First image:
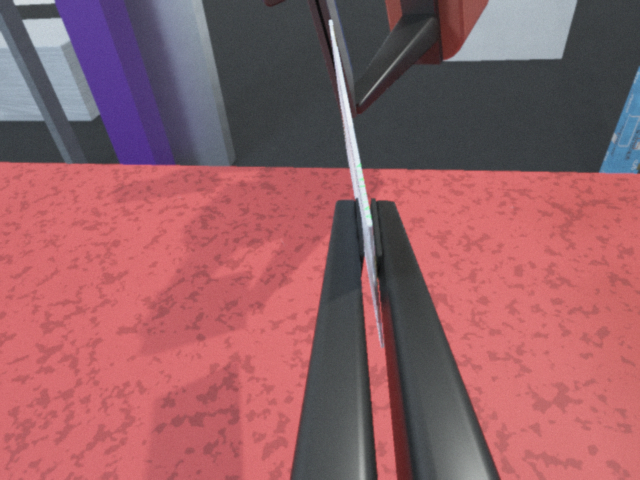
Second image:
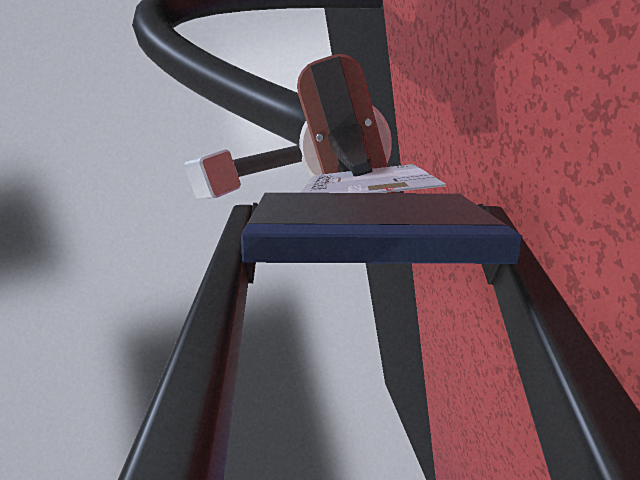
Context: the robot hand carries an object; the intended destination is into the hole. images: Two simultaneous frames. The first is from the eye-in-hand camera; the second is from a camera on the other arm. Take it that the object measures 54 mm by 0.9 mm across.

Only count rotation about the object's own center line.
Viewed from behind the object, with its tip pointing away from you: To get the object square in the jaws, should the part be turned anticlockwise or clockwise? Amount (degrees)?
Clockwise, 10°
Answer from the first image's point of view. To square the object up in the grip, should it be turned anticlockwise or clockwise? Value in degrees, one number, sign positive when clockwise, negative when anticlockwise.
10
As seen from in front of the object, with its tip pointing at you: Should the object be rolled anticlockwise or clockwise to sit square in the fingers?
Anticlockwise
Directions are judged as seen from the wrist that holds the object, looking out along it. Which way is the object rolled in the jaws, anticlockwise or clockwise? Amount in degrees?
Anticlockwise, 10°
